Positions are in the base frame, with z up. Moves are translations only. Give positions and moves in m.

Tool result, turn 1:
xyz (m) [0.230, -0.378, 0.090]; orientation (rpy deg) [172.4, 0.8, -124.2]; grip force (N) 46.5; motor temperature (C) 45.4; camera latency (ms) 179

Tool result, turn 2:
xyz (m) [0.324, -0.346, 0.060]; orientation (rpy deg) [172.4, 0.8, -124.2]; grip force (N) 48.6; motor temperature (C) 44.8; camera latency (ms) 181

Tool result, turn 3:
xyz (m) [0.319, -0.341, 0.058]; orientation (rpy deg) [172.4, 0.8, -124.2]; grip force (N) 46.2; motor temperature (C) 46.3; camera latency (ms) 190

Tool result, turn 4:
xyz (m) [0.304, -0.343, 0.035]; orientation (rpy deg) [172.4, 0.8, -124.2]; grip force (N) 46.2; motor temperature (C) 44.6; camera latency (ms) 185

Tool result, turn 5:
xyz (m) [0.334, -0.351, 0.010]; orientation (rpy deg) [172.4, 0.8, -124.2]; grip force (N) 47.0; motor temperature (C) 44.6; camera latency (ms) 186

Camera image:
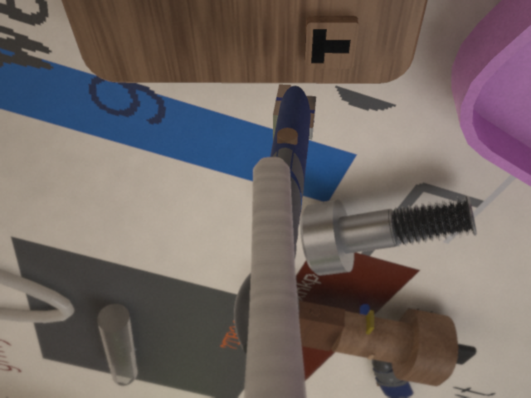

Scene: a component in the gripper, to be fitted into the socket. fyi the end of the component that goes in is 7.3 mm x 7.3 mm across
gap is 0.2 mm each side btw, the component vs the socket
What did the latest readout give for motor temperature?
44.6 C
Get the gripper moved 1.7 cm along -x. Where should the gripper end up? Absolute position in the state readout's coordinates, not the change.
[0.317, -0.351, 0.010]
